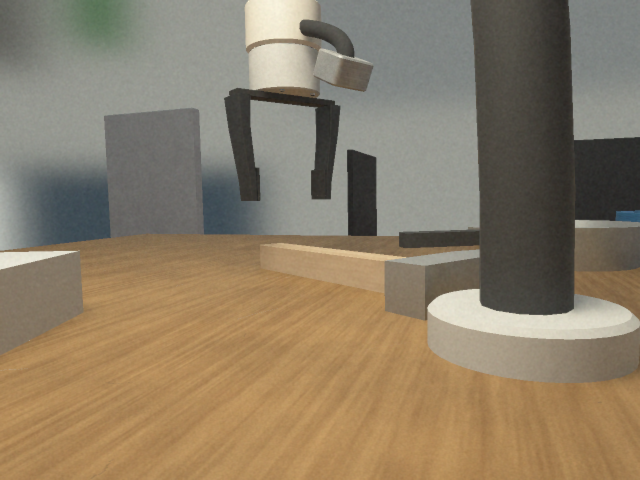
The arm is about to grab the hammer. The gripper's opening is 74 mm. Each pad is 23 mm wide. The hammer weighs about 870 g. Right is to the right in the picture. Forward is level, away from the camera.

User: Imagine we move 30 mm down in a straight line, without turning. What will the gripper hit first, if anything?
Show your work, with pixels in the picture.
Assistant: Path of the gripper's tip: [287, 200] to [288, 230]
Height above the table: 69 mm to 39 mm
Nothing is in the way.
Answer: Nothing
